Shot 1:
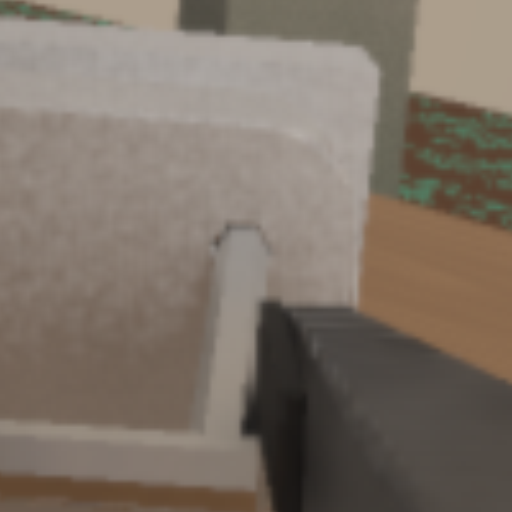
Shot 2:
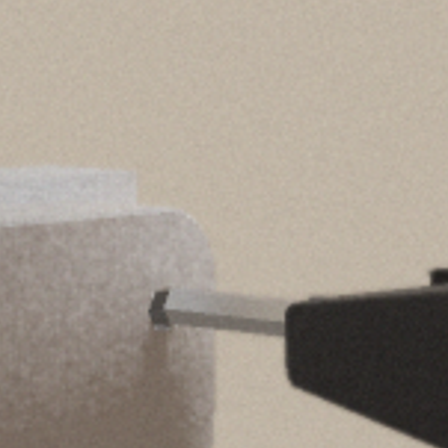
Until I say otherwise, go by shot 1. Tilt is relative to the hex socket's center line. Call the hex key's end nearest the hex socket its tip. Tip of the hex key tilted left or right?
Right
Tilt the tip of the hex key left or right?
Left
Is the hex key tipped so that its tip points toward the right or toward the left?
Its tip points toward the right.
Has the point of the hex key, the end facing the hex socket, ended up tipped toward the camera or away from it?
Away from it
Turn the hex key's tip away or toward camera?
toward
